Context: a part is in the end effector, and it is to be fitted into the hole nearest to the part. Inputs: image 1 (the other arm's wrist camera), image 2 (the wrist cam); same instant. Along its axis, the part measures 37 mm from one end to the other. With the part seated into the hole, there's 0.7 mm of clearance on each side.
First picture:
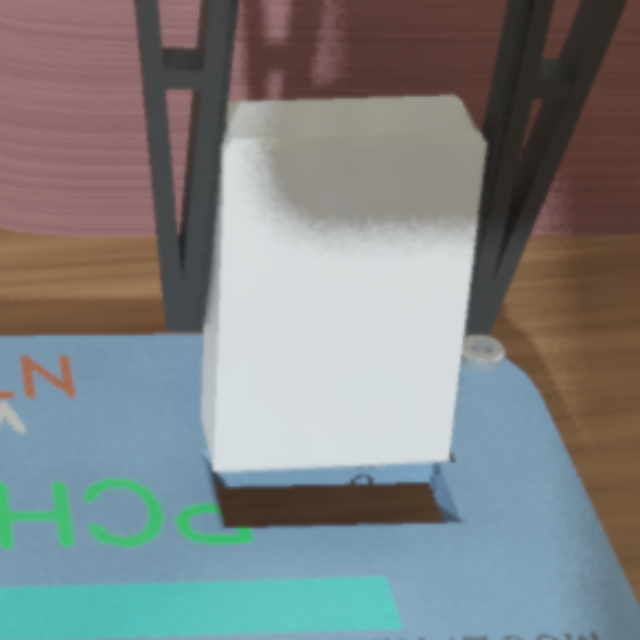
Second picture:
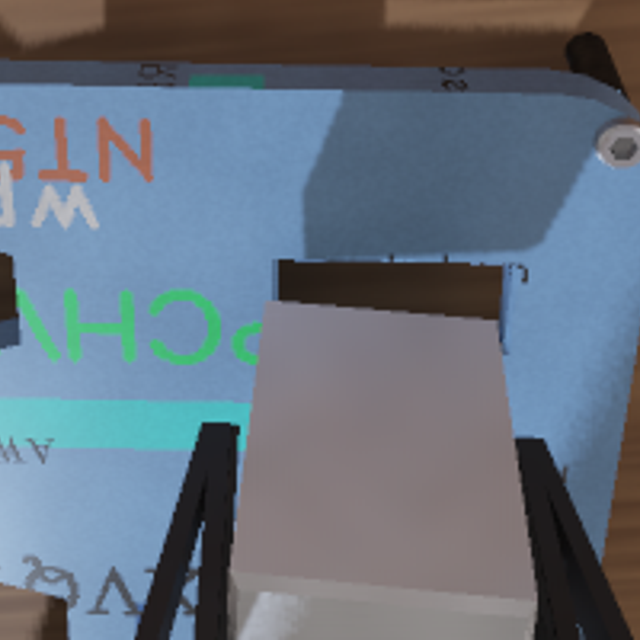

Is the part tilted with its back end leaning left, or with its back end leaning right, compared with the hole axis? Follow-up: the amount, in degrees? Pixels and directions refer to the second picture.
3° left
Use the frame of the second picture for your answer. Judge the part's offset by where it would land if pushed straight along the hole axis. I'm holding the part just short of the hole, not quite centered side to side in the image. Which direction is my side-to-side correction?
Rightward.
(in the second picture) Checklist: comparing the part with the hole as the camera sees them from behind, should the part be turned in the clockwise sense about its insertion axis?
No
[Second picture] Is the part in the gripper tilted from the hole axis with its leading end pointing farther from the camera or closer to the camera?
Farther
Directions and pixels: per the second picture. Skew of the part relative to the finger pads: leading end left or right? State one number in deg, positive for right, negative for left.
+3
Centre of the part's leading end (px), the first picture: (322, 445)
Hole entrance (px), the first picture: (334, 486)
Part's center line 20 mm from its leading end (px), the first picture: (334, 277)
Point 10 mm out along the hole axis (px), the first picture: (347, 413)
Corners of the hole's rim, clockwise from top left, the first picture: (207, 454), (436, 449), (463, 519), (225, 524)
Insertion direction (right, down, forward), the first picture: [-0.08, 0.74, 0.67]
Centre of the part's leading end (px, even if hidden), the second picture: (376, 346)
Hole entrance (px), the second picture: (393, 307)
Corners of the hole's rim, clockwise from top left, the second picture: (278, 263), (513, 267), (504, 350), (276, 346)
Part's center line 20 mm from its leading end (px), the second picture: (377, 485)
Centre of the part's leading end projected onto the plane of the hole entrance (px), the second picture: (373, 308)
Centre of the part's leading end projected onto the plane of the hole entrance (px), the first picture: (314, 487)
